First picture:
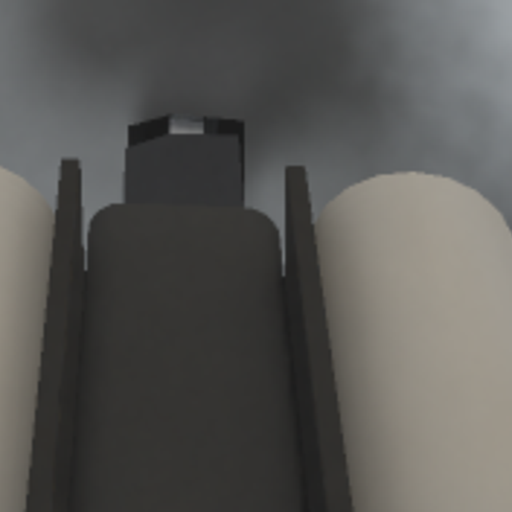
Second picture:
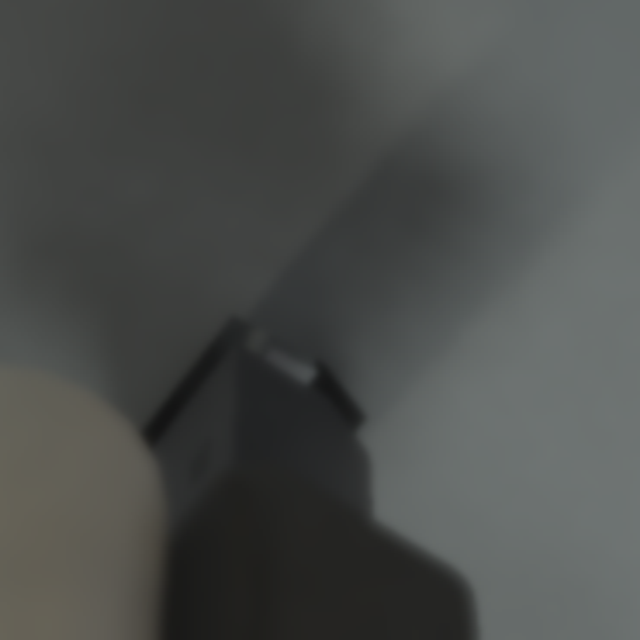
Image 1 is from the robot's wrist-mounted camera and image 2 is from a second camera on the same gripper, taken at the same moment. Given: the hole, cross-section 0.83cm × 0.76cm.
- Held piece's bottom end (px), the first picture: [182, 184]
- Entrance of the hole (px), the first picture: [185, 169]
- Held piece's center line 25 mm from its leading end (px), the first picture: [187, 478]
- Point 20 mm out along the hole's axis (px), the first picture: [144, 379]
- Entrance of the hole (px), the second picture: [251, 429]
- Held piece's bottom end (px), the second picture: [255, 456]
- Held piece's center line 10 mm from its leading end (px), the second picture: [252, 618]
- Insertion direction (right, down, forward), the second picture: [-0.10, -0.36, 0.93]
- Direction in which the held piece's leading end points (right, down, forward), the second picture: [0.00, -0.29, 0.96]
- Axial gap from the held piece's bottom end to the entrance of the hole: 1.7 mm
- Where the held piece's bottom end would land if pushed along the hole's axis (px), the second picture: [252, 429]
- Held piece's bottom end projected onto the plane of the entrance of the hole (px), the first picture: [185, 169]
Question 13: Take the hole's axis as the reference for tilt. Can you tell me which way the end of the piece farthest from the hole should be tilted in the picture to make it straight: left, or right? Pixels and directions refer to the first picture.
Left
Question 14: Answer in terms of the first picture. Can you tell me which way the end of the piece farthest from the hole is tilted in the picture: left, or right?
Right
